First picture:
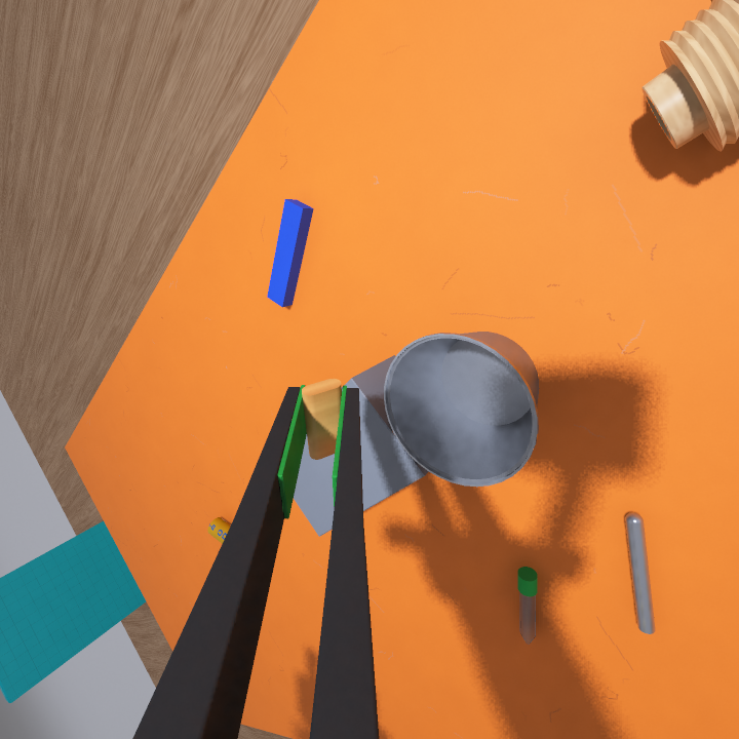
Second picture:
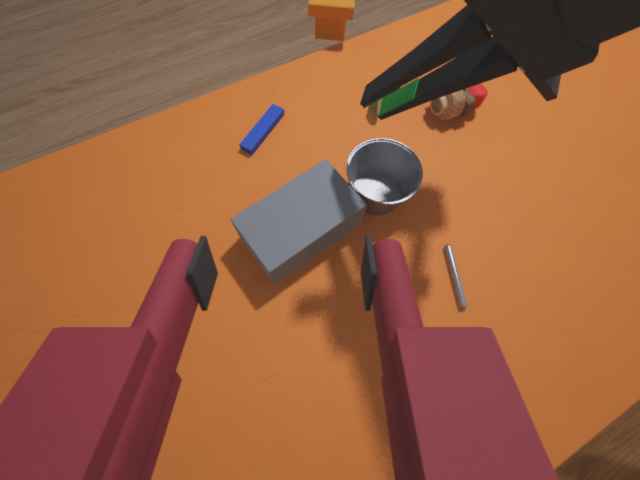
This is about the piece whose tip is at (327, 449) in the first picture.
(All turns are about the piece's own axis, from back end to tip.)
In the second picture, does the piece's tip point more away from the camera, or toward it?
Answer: Toward
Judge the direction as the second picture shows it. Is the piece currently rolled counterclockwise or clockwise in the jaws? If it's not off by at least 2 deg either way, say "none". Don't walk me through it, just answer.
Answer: Clockwise
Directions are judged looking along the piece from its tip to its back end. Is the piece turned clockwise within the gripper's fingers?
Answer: Yes
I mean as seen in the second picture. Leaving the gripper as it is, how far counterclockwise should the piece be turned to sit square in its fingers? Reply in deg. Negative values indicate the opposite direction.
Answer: 29
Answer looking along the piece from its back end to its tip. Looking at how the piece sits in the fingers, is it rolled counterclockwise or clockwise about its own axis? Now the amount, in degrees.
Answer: 29 deg counterclockwise
